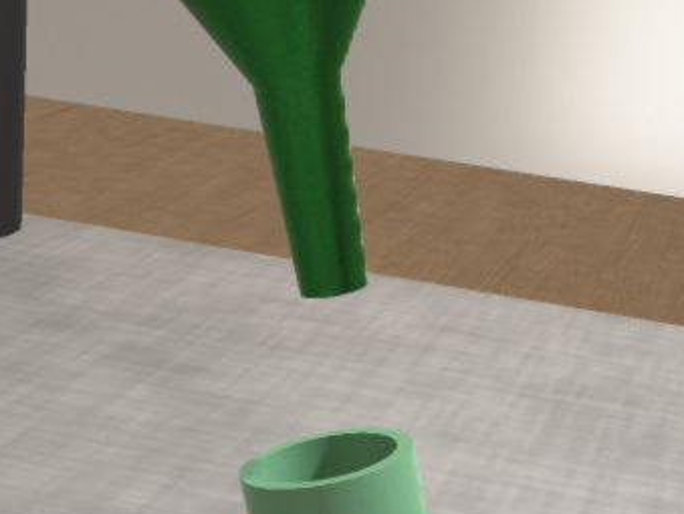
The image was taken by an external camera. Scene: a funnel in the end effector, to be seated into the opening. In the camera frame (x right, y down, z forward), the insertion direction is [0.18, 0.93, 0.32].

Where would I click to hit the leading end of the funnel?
(334,288)
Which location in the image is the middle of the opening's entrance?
(325,457)
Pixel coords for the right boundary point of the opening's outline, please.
(396,442)
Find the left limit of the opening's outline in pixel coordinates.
(254,471)
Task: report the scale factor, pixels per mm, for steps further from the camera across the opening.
1.8
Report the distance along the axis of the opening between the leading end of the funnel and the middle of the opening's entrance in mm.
25.2 mm
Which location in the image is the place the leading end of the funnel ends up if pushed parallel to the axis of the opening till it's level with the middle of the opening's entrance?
(362,435)
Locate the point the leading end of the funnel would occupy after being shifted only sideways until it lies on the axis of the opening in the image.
(295,306)
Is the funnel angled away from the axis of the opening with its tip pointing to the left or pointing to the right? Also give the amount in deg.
1 degree left
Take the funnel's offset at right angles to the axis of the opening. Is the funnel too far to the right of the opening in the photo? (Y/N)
Y
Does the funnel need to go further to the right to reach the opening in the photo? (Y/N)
N
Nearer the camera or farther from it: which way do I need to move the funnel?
Nearer the camera.
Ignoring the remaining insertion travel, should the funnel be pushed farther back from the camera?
No.
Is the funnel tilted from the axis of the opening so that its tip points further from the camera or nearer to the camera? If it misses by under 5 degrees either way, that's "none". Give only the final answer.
none
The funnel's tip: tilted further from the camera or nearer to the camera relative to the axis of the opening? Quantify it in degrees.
2 degrees further
